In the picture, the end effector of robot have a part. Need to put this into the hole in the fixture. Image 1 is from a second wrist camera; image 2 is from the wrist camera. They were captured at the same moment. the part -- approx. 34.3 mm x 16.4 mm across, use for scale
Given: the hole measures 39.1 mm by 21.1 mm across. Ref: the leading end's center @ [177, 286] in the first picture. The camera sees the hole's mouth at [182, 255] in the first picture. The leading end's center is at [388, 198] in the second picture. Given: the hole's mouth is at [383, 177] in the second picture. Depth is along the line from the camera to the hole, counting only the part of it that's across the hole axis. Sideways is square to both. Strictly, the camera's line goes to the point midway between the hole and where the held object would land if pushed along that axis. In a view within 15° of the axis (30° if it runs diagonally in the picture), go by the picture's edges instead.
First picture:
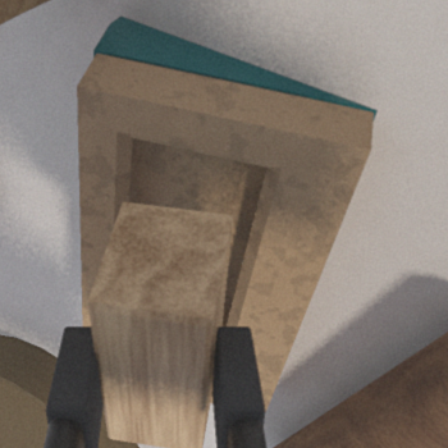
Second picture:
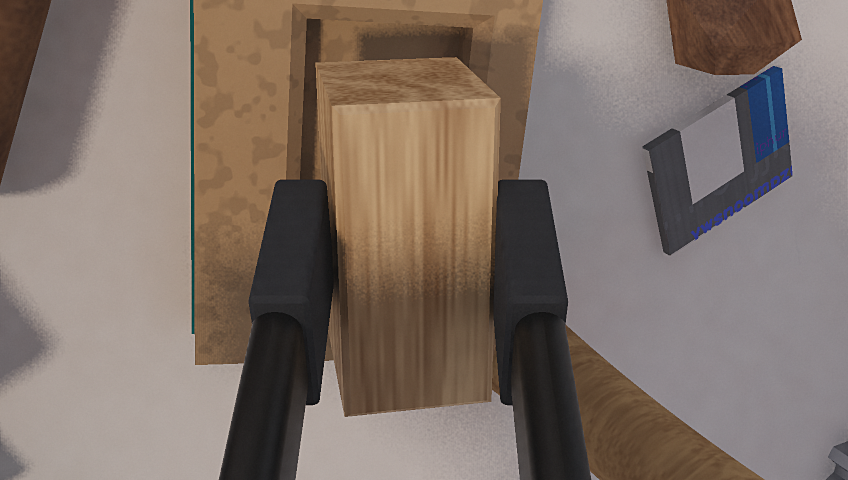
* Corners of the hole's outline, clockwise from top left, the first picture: [129, 145], [265, 175], [223, 338], [120, 314]
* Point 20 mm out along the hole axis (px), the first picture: [155, 340]
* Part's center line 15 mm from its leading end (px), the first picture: [160, 356]
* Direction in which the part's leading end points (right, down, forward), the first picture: [0.18, -0.79, 0.58]
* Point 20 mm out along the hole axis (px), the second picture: [415, 236]
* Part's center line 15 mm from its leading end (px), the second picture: [408, 244]
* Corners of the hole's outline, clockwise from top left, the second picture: [308, 21], [477, 30], [446, 309], [295, 312]
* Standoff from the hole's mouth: 7.8 mm
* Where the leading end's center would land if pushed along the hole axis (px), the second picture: [377, 177]
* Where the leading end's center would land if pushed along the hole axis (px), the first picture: [186, 256]
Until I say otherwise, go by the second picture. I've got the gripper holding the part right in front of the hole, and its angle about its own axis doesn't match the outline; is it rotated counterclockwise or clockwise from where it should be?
It's rotated 5° counterclockwise from where it should be.
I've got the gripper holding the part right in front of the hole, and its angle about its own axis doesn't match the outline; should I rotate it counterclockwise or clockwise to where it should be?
Rotate it 5° clockwise.
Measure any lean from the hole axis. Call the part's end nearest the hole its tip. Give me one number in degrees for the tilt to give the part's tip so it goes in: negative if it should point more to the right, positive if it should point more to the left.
+2°
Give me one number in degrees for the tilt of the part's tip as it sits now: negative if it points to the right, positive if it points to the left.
-2°
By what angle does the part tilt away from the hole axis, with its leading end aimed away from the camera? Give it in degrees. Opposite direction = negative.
+2
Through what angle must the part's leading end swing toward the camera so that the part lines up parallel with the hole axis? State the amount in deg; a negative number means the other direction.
+2
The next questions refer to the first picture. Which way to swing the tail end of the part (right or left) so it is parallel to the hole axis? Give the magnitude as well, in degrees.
2° left
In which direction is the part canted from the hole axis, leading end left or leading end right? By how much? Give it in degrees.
2° left
